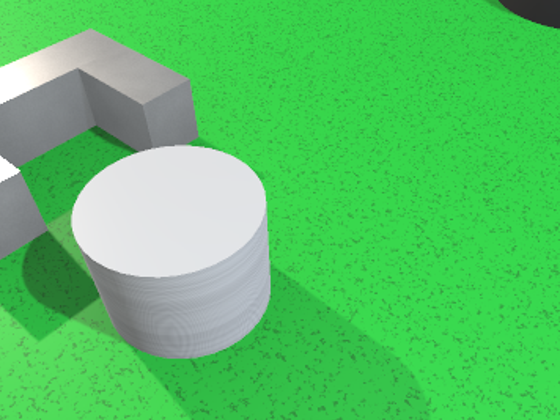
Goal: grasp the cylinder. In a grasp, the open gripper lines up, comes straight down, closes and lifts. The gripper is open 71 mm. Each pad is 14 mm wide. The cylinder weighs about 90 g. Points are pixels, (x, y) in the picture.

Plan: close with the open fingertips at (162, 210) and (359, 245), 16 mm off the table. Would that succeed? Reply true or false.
false
